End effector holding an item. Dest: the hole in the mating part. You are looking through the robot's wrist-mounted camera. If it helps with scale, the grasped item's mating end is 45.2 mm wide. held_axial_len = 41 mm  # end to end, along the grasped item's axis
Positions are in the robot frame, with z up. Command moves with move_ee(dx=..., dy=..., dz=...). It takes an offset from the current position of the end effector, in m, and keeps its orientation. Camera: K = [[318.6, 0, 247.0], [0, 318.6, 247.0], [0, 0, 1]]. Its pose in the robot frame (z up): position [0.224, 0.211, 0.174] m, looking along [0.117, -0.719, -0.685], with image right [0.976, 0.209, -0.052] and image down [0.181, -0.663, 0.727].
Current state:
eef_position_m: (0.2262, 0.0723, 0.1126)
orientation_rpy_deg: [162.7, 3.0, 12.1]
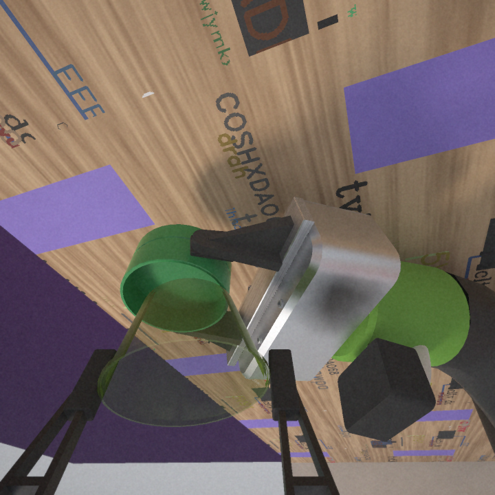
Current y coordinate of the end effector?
0.0723

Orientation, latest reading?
[162.7, 3.0, 12.1]

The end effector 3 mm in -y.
move_ee(dx=0.0000, dy=-0.0030, dz=0.0000)

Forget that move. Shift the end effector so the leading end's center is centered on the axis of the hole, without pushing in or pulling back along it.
move_ee(dx=-0.0089, dy=-0.0078, dz=0.0012)
